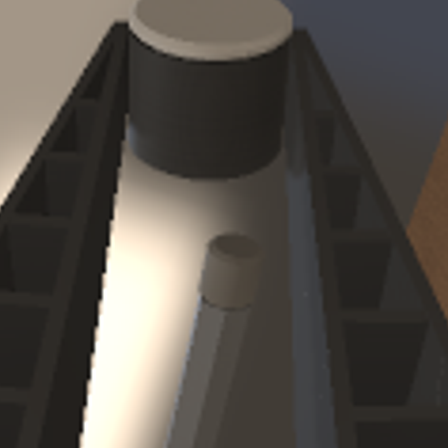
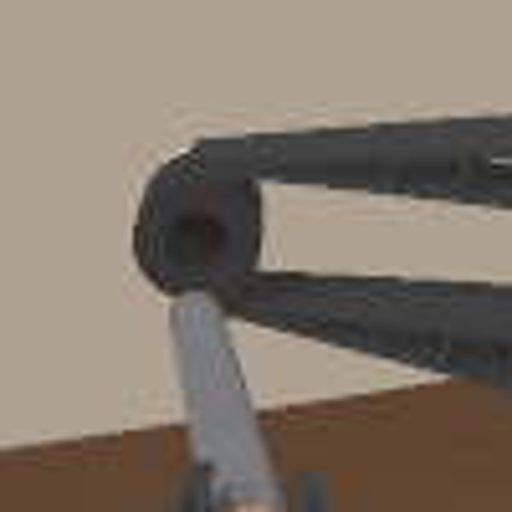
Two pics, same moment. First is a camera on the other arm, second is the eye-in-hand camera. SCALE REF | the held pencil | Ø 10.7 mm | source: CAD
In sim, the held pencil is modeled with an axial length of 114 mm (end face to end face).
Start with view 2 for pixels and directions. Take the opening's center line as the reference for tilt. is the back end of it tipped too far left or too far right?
right

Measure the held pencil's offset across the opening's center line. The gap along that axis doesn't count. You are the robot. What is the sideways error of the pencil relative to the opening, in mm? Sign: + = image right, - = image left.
+2.3 mm

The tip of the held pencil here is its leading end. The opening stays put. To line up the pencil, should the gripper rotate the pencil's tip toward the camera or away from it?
Rotate the tip 9° toward the camera.

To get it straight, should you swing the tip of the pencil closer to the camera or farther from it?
closer

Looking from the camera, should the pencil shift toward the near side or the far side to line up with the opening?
Near side

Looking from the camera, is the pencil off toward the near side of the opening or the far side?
Far side

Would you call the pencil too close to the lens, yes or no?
No
